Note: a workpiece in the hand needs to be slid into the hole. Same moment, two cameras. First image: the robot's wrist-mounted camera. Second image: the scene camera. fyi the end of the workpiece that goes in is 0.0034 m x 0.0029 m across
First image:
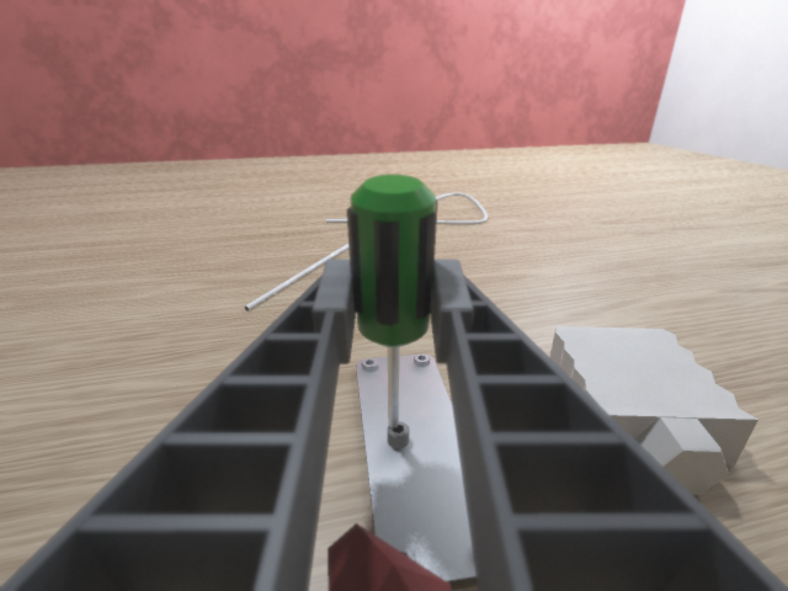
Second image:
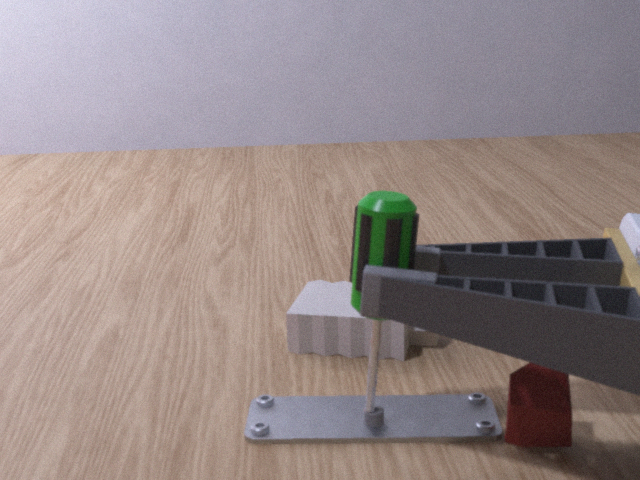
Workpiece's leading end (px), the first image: (393, 424)
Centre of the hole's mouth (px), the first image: (398, 428)
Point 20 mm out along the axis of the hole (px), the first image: (398, 377)
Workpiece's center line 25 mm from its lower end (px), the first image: (393, 364)
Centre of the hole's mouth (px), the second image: (374, 409)
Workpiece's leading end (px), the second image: (369, 410)
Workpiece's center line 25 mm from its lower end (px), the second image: (375, 344)
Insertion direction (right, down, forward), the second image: [0.02, 0.96, 0.28]
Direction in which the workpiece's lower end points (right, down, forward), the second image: [-0.06, 0.95, 0.30]
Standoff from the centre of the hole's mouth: 0 mm
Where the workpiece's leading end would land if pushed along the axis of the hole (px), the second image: (369, 411)
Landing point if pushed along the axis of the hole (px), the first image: (393, 425)
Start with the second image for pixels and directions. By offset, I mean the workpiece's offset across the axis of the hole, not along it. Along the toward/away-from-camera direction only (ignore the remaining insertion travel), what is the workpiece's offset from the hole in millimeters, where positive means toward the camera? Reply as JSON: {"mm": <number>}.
{"mm": 1}
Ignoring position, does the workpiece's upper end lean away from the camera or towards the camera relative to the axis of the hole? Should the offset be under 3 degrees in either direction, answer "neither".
neither
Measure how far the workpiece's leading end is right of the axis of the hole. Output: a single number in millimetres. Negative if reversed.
-2
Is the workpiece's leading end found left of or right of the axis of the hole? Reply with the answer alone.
Left
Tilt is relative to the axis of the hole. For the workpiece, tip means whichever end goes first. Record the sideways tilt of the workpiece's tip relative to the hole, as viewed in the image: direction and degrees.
Left, 5°
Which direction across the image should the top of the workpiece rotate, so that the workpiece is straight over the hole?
Left
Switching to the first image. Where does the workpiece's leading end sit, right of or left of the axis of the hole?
Left
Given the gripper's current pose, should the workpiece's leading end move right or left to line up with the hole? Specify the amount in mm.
2 mm right
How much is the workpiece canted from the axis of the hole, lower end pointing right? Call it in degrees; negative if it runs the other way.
0
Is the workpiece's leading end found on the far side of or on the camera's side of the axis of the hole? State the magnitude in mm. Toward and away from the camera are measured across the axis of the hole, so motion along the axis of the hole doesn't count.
1 mm to the far side
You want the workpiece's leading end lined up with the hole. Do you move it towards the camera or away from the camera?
Towards
